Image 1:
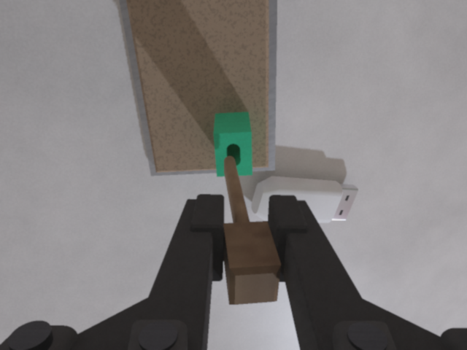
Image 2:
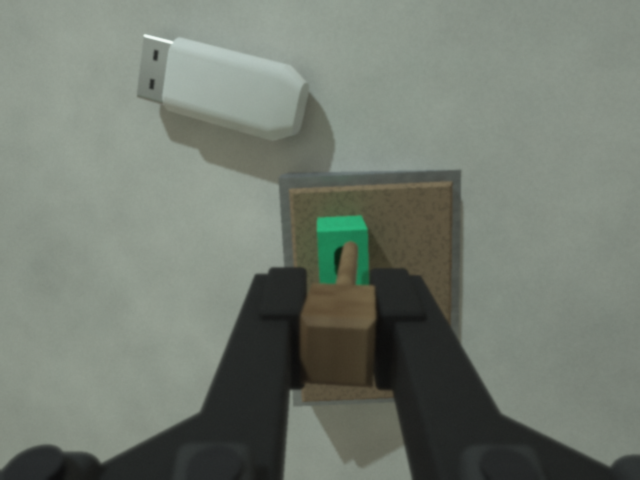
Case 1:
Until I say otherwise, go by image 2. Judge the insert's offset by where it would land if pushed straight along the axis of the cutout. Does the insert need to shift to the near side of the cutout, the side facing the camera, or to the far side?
far
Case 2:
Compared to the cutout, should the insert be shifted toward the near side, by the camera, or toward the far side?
Toward the far side, 2 mm.
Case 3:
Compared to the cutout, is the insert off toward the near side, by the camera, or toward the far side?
Toward the near side, 2 mm.
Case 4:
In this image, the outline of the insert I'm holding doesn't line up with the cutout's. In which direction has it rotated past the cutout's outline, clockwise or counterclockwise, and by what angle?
Clockwise, 3°.
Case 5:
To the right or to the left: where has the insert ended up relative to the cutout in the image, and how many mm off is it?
To the right, 2 mm
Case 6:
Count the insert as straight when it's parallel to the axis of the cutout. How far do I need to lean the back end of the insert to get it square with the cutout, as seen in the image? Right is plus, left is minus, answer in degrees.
5°
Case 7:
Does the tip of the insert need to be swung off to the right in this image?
No.
